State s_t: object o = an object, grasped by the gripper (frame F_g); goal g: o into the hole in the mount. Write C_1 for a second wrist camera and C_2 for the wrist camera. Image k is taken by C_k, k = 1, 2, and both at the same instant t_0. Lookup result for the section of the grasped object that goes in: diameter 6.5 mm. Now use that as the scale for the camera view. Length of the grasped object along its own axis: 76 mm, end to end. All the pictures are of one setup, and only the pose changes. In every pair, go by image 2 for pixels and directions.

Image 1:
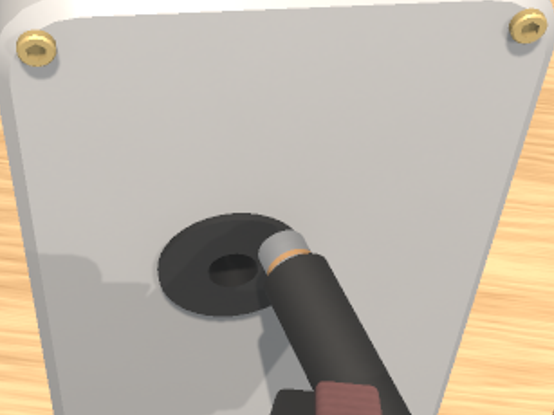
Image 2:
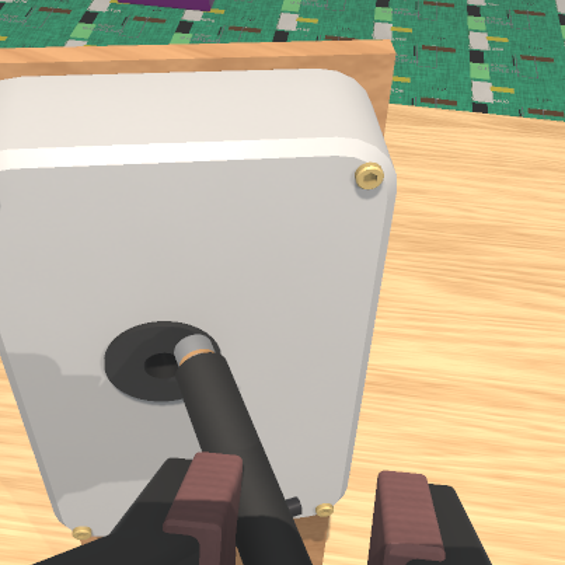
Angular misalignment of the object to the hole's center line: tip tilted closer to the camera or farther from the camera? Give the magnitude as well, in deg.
1° closer
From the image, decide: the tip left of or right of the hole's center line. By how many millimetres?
5.1 mm right
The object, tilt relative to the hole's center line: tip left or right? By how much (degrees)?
14° left
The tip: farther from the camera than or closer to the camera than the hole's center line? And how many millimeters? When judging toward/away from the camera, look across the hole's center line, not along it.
10.1 mm closer
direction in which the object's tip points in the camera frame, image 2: [-0.36, -0.71, 0.60]

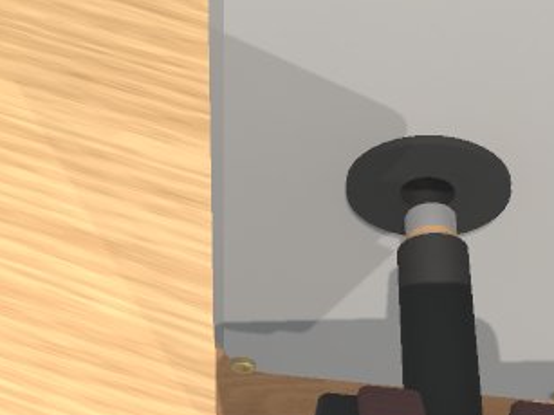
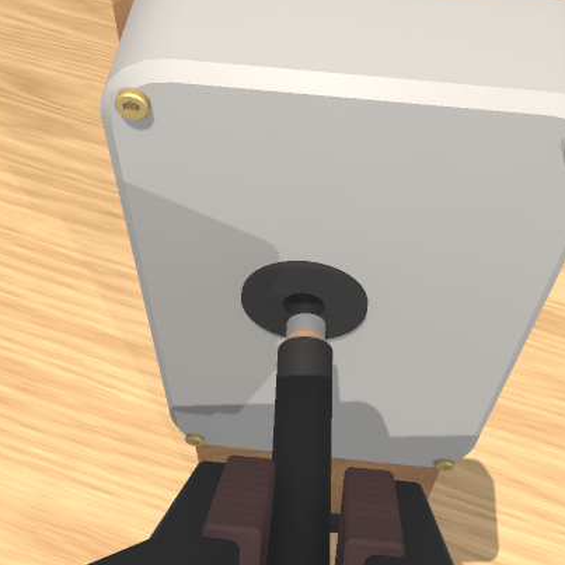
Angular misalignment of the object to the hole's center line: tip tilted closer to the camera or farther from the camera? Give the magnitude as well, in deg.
0°
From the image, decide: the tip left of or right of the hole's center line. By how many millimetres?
0.7 mm right
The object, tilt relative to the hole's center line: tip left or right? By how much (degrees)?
4° left
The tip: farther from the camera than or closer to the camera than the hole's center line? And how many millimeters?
1.9 mm farther
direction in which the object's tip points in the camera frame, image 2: [0.03, -0.84, 0.54]
